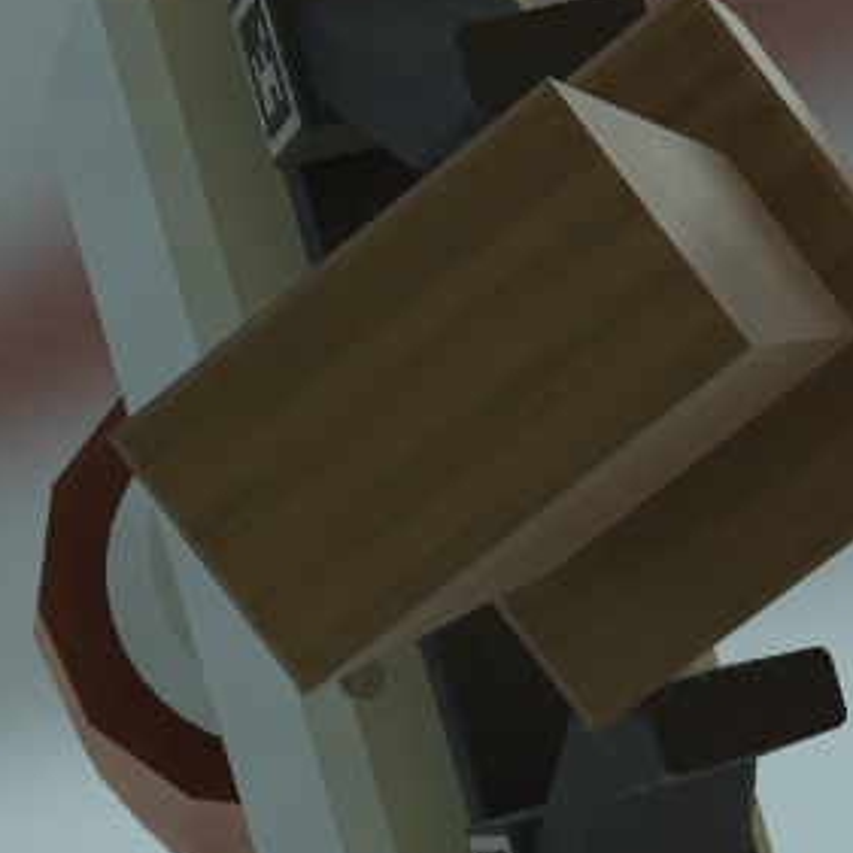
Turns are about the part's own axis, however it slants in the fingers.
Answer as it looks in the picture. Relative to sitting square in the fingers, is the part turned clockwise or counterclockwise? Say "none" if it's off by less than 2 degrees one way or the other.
Counterclockwise
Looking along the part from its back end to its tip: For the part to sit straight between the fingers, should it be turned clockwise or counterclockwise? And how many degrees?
Counterclockwise, 21 degrees
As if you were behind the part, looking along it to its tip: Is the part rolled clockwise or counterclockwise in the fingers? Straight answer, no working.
Clockwise
